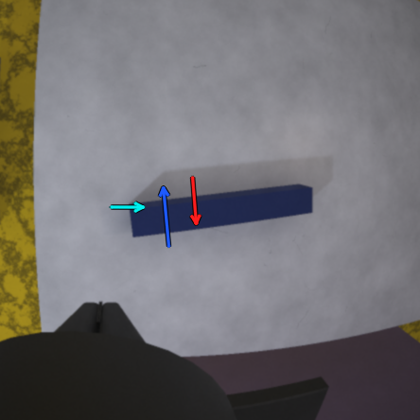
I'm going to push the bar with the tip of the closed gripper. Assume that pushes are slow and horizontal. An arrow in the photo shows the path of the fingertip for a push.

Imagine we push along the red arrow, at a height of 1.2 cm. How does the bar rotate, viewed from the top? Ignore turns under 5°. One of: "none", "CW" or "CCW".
CCW
